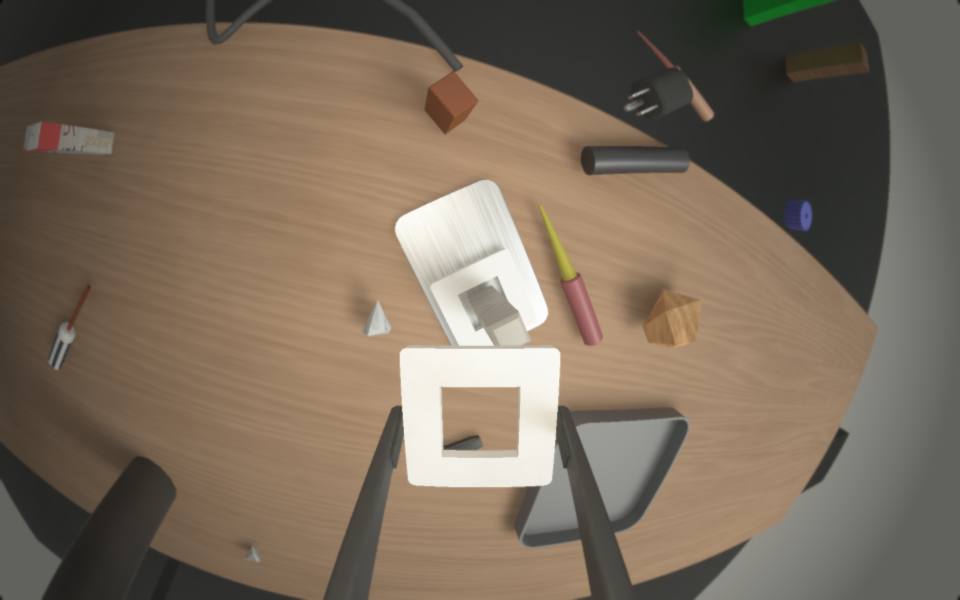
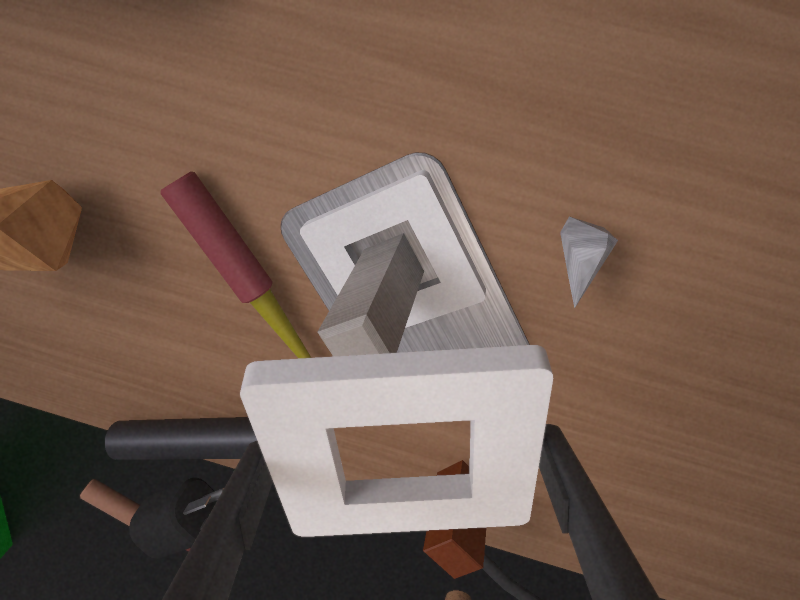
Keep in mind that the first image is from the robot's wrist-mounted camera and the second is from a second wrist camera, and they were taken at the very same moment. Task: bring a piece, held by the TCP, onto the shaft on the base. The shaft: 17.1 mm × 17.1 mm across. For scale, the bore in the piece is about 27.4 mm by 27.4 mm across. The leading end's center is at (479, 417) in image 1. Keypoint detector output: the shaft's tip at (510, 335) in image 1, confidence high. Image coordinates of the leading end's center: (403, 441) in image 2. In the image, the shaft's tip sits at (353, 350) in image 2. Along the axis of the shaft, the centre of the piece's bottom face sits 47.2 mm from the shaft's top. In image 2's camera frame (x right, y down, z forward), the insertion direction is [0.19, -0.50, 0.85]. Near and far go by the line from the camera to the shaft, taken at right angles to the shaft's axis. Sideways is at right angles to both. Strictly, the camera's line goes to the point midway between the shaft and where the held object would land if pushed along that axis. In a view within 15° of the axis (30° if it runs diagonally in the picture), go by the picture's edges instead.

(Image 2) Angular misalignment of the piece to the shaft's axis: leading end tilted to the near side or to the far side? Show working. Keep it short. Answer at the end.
Leading end at (403, 441)
10 mm back along its center line: (404, 485)
If it were straight, that would be at (393, 478)
The difference has a component of 4.3 px to the far side
At about 3.58 px/mm, that's 4.3 / 3.58 = 1.2 mm
Its back end leans asin(1.2 / 10) = 7° that way, so its leading end points to the near side
Final answer: near side
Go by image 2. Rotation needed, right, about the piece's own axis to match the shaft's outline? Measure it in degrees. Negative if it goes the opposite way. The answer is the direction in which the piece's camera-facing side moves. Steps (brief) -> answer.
Across its leading end, its midline runs from (274, 448) to (534, 433)
Matched to the shaft, that would run from (296, 477) to (526, 399)
So it's rolled about 25° right
Final answer: -25
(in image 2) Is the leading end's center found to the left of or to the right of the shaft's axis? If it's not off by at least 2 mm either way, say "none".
right
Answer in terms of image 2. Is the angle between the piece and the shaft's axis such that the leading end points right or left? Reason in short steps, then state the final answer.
Leading end at (403, 441)
10 mm back along its center line: (404, 485)
If it were straight, that would be at (393, 478)
The difference has a component of 13.1 px right
At about 5.21 px/mm, that's 13.1 / 5.21 = 2.5 mm
Its back end leans asin(2.5 / 10) = 14° that way, so its leading end points left
Final answer: left
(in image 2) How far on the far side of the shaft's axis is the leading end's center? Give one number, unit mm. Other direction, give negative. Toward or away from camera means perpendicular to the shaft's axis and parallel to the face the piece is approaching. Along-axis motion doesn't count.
-19.9
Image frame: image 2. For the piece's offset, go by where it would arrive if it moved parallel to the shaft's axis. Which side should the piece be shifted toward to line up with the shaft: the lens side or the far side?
the far side
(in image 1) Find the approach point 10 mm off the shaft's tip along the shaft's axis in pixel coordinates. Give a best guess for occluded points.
(516, 343)
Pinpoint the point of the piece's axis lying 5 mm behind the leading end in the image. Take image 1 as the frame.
(479, 423)
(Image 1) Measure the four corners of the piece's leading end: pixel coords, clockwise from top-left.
(403, 344), (556, 344), (548, 476), (411, 476)
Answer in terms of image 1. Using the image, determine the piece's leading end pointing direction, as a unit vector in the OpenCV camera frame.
[0.00, -0.07, 1.00]
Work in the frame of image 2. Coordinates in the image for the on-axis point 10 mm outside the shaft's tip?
(344, 370)
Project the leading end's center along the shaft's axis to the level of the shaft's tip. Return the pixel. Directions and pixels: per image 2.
(435, 319)
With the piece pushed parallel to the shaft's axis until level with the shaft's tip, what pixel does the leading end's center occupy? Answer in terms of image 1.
(460, 362)
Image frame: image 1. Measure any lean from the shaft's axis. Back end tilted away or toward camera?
toward
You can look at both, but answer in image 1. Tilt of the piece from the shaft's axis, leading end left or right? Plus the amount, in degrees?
right, 5 degrees
